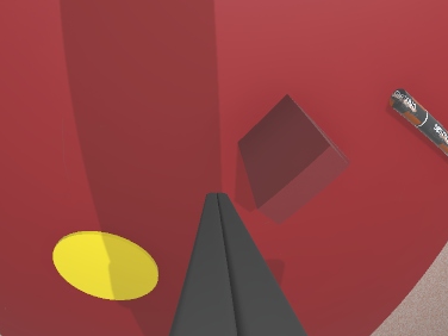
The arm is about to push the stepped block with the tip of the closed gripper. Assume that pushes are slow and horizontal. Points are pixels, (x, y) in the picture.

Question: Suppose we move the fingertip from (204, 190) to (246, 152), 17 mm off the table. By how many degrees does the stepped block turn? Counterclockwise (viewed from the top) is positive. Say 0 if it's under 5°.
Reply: -17
